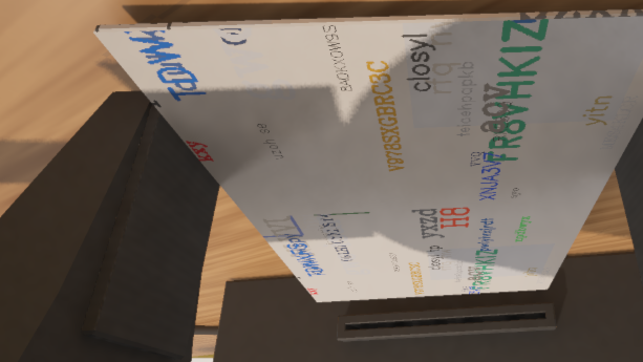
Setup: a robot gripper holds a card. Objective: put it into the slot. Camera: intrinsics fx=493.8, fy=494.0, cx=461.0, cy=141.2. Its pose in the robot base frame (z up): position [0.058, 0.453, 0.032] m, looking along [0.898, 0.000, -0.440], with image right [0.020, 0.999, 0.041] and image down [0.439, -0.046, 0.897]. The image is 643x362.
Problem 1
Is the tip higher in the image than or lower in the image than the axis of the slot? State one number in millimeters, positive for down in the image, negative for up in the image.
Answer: -4.0
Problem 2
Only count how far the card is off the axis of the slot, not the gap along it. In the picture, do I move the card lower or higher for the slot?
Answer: Move it lower in the picture.
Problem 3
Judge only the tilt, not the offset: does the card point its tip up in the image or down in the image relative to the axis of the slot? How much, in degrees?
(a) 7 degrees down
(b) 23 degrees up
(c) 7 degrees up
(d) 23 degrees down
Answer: a
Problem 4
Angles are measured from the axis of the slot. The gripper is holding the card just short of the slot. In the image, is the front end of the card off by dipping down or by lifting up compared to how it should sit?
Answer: down
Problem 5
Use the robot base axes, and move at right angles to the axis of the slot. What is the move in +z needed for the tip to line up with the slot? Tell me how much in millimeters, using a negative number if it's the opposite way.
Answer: 4.0
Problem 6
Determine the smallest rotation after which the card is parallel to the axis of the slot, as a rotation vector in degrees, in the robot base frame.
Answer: [-1, 7, 9]
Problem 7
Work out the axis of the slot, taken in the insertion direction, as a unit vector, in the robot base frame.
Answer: [0.99, 0.12, 0.00]
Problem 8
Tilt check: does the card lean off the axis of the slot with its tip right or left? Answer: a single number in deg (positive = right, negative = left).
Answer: -9
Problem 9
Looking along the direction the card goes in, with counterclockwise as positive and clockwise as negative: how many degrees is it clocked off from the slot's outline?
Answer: 2°
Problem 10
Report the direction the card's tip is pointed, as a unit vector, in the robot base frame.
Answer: [0.99, -0.04, 0.12]
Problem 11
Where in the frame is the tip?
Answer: (433, 293)
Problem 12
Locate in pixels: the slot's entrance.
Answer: (443, 321)
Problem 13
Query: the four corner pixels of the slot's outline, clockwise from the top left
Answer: (348, 324), (541, 312), (542, 318), (348, 329)
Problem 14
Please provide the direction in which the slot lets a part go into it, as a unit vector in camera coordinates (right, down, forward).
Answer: [0.14, 0.43, 0.89]
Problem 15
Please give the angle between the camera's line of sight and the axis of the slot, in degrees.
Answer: 12
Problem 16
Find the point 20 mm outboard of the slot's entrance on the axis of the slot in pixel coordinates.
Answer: (428, 312)
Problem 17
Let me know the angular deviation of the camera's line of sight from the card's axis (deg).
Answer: 16
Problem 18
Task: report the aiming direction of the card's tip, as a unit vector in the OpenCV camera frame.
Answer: [-0.02, 0.55, 0.84]
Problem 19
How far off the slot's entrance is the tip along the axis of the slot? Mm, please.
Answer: Can't tell exactly from nearly end-on: about 13 to 28 mm. A look from the side would help.
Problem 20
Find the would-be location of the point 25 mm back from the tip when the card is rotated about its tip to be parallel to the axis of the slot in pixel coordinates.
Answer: (408, 273)
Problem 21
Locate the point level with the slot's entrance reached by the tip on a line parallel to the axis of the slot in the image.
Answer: (447, 305)
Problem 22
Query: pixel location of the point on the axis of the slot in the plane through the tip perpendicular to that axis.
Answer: (428, 311)
